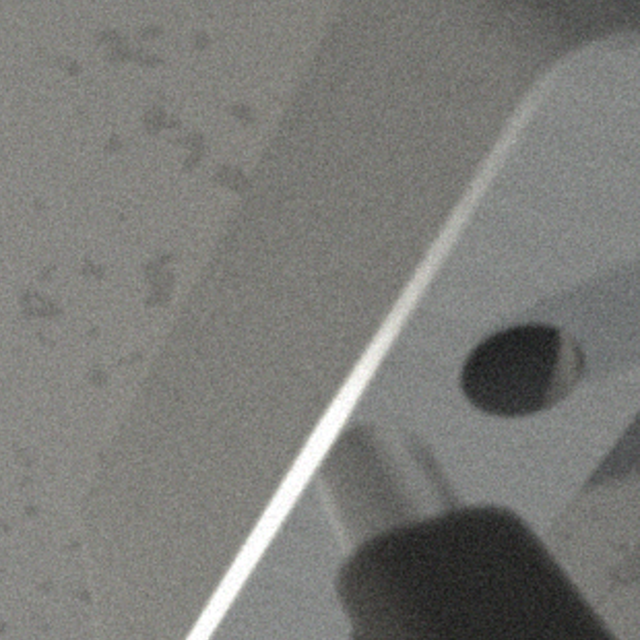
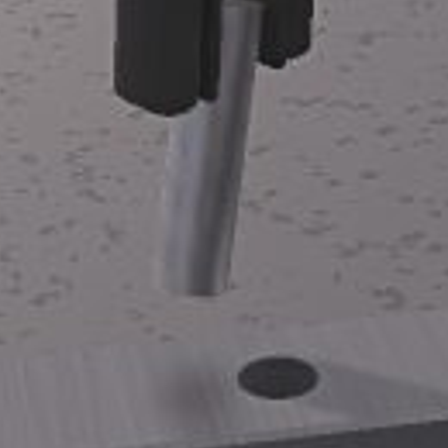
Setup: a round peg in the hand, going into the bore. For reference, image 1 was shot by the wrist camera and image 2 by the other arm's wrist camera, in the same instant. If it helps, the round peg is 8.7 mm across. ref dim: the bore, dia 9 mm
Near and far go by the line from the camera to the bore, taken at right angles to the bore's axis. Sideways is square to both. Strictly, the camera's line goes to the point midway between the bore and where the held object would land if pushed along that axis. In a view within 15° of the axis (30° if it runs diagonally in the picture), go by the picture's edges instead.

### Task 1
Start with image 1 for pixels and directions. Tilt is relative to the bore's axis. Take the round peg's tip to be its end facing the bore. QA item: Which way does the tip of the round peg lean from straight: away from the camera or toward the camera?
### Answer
The tip leans 15° away from the camera.
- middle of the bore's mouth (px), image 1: (521, 371)
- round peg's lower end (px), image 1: (378, 475)
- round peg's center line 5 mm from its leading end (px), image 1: (396, 510)
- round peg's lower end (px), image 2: (189, 285)
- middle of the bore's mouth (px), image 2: (277, 377)
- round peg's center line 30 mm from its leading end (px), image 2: (222, 23)
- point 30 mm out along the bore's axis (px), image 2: (268, 125)
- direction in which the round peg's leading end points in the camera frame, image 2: [-0.12, 0.99, 0.09]
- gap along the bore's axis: 6.9 mm
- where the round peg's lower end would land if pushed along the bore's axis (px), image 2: (192, 339)
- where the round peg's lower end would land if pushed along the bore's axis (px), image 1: (349, 414)

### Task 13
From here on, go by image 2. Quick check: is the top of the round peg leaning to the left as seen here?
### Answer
No.
